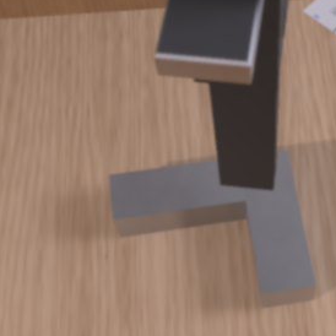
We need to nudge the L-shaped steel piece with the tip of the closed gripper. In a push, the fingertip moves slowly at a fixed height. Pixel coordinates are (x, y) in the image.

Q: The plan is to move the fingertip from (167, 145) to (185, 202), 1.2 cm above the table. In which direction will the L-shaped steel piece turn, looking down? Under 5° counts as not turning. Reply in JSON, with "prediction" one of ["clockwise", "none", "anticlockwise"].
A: {"prediction": "anticlockwise"}
